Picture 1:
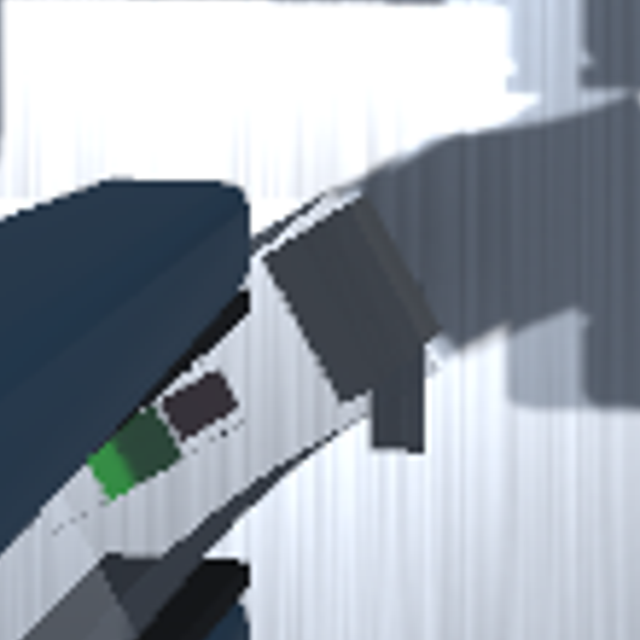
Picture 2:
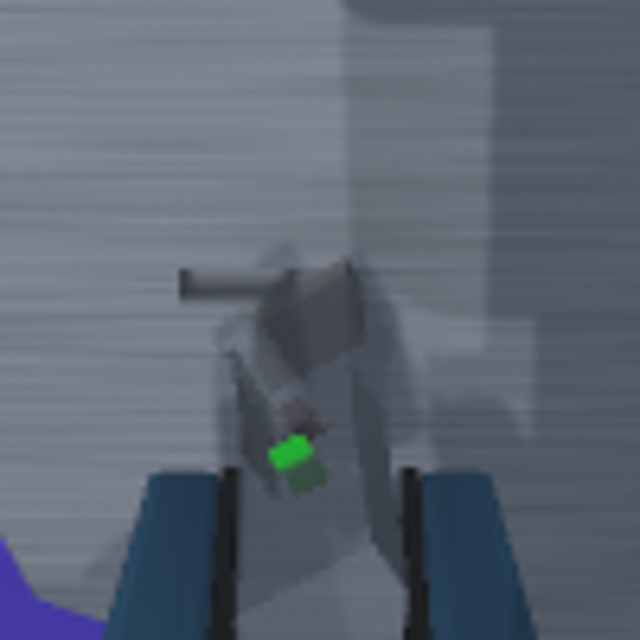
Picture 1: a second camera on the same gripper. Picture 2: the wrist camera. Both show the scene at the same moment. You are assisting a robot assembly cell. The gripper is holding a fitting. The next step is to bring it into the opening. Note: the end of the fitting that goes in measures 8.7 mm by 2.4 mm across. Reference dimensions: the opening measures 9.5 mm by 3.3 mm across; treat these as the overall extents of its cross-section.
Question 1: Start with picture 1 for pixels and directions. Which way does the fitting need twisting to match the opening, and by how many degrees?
Clockwise, 31°

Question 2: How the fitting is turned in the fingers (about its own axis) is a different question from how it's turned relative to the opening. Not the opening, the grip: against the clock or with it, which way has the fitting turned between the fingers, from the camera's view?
against

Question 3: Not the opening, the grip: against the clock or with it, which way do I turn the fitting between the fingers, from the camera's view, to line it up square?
with

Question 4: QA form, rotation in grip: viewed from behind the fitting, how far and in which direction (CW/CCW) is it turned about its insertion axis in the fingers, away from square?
31° CCW

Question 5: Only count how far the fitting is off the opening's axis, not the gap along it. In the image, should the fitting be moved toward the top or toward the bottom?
Bottom

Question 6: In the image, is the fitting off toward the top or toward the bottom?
Top

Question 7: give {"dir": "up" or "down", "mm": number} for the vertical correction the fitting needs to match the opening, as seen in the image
{"dir": "down", "mm": 6}

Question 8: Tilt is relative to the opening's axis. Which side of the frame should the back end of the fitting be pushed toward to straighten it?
Right

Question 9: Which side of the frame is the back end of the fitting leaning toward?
Left

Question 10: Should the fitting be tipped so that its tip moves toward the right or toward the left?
Its tip should move toward the left.
